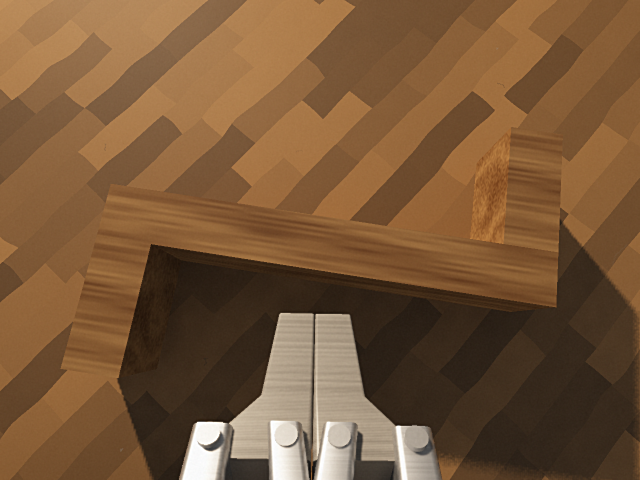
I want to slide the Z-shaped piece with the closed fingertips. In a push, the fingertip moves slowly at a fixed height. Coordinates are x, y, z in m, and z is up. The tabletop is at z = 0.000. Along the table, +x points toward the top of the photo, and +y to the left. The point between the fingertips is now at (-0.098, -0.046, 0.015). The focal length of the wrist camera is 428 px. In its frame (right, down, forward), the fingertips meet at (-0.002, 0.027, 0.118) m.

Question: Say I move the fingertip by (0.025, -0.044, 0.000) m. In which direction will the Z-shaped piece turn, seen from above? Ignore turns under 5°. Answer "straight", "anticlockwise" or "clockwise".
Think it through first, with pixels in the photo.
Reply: The push goes from (314, 338) to (464, 250).
In the photo, it goes mostly right.
The center of mass is at (326, 253).
The push's line passes below the center of mass.
Pushing right, below the center of mass, turns it counterclockwise.
Answer: anticlockwise
